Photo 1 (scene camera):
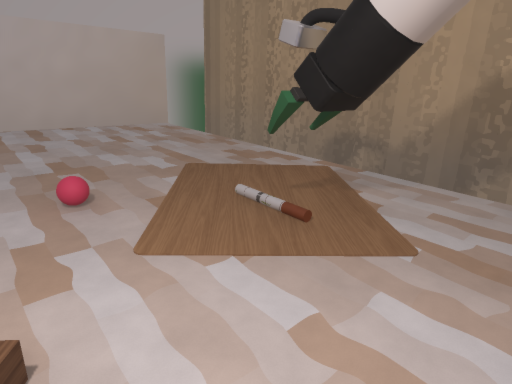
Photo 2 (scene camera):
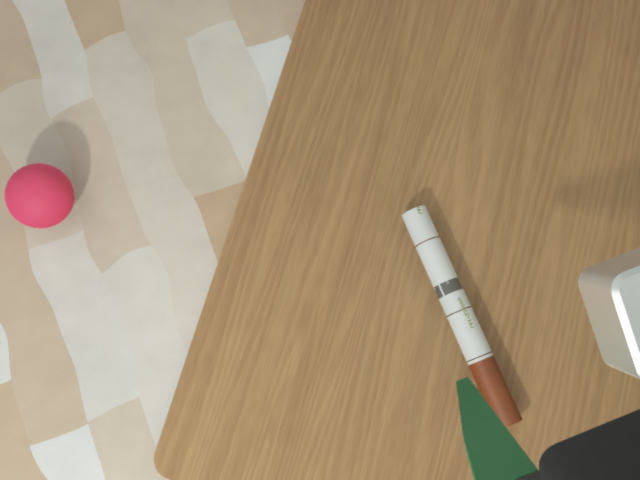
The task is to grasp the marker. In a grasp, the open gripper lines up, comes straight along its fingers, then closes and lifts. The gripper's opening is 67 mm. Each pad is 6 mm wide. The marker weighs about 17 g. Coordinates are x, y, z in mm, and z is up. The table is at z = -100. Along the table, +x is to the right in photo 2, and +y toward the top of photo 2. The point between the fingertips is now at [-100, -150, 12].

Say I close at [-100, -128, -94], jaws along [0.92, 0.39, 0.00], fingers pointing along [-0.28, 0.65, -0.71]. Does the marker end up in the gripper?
Yes.
